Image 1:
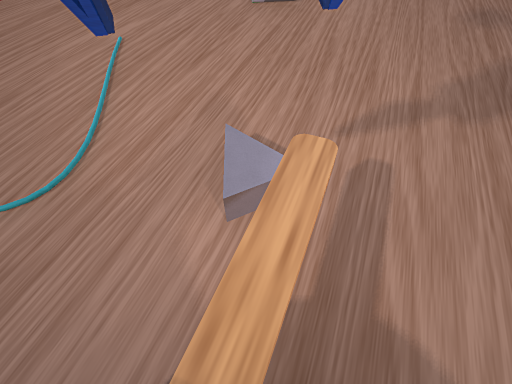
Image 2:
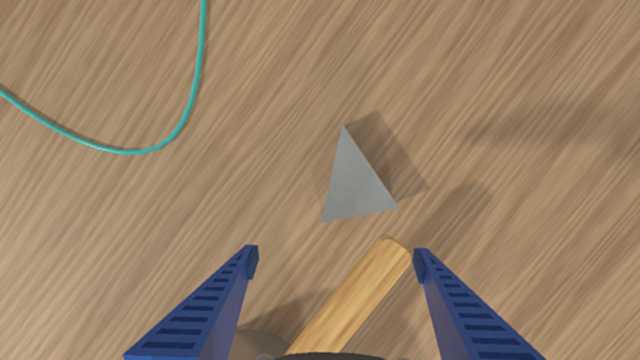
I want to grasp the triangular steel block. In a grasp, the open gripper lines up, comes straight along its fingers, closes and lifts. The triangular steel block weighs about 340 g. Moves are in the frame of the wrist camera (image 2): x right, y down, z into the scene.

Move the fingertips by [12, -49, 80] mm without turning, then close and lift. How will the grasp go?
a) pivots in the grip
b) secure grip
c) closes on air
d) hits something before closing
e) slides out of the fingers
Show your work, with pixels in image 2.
Open fingertips: [297, 155] and [400, 156]
Their height above the table: 33 mm
Way in: clear.
Between the pads: nothing. They close 8 mm short of it.
Answer: c
